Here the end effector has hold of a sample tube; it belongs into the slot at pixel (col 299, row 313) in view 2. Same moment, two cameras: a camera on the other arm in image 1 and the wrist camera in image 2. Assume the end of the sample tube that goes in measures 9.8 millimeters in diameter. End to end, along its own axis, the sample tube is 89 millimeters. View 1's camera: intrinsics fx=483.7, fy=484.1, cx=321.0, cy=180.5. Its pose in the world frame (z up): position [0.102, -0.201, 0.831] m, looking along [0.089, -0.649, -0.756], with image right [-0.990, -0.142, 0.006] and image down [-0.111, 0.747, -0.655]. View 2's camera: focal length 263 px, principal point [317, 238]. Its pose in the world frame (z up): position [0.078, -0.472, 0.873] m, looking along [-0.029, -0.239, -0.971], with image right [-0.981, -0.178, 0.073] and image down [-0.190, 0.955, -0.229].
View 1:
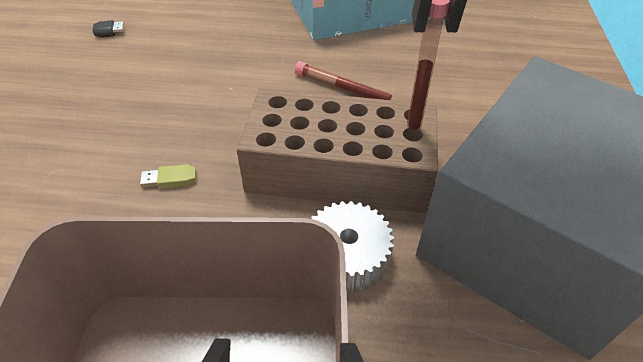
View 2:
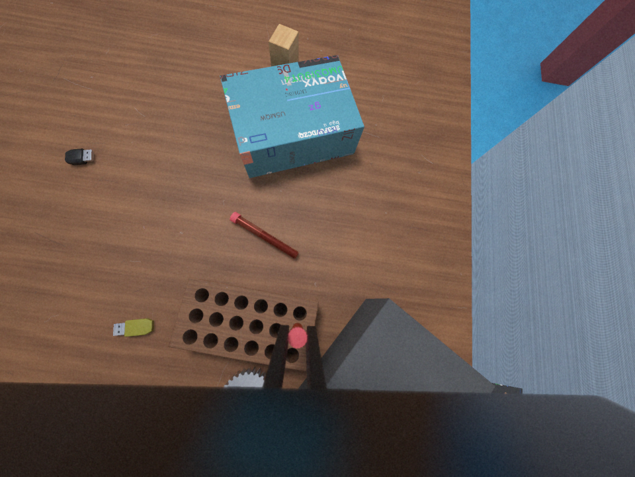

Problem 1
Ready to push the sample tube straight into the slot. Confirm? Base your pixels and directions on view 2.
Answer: Not yet. Move the sample tube 2 mm right and 13 mm toward the top of the picture. Then guide it straight in.
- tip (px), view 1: [413, 126]
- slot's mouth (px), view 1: [413, 115]
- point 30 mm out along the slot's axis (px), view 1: [420, 80]
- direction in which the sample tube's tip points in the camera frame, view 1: [-0.01, 0.68, 0.73]
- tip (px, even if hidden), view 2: [297, 328]
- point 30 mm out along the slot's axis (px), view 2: [300, 315]
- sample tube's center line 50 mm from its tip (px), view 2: [297, 332]
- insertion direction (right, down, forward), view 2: [-0.07, 0.23, 0.97]
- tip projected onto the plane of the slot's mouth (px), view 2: [297, 327]
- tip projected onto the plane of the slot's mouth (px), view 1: [413, 128]

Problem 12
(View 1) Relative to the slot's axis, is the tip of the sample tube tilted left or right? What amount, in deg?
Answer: 0°

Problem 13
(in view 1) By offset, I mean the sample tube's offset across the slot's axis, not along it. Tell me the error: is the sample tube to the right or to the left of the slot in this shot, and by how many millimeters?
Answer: To the right, 2 millimeters

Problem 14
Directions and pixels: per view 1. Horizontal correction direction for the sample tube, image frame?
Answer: left
